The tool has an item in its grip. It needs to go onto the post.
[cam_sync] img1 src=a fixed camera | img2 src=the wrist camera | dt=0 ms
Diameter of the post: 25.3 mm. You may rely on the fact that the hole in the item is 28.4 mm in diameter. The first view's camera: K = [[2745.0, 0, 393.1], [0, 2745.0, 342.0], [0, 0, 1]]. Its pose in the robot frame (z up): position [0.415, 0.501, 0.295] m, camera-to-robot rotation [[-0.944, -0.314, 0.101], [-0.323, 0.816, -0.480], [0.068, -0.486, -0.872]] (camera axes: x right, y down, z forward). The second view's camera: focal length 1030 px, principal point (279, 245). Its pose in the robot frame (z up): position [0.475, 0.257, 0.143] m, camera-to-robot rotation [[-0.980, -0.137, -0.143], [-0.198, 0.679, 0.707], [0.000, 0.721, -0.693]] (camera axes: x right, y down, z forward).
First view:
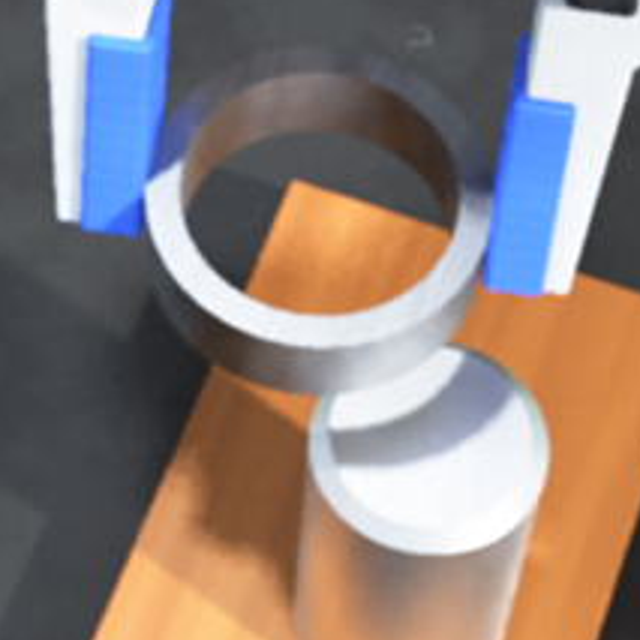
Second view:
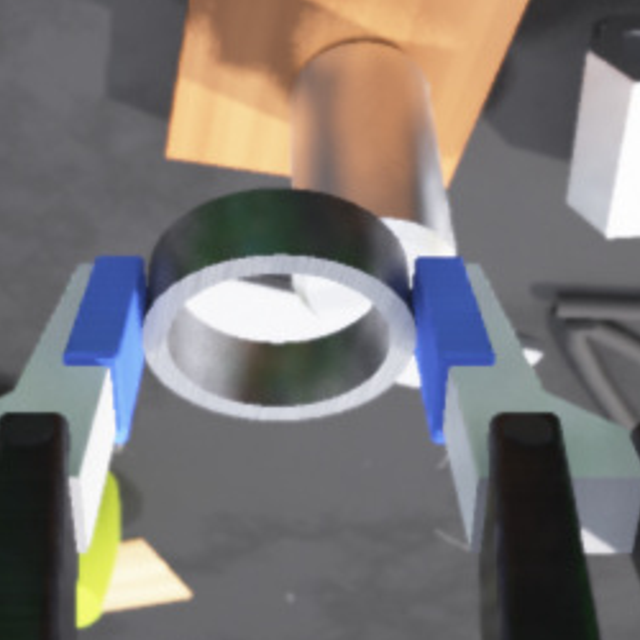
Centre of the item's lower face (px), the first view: (315, 246)
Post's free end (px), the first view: (430, 435)
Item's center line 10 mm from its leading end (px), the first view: (319, 198)
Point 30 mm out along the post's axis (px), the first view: (455, 291)
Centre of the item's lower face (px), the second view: (278, 278)
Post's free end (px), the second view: (375, 287)
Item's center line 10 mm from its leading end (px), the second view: (279, 337)
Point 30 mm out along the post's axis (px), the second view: (390, 458)
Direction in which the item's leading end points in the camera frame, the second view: [0.00, -0.74, 0.67]
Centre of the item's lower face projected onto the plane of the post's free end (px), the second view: (278, 220)
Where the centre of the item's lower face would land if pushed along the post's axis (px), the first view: (311, 299)

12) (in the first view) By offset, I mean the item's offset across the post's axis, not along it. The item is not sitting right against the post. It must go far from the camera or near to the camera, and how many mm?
Near to the camera, by 15 mm.

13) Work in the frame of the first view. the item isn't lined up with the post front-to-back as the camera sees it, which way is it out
back, away from the camera

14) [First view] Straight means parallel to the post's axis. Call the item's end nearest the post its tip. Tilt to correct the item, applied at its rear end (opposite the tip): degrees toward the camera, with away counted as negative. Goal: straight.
-2°

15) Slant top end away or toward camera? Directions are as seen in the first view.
away

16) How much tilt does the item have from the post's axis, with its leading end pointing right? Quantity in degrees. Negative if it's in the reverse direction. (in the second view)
0
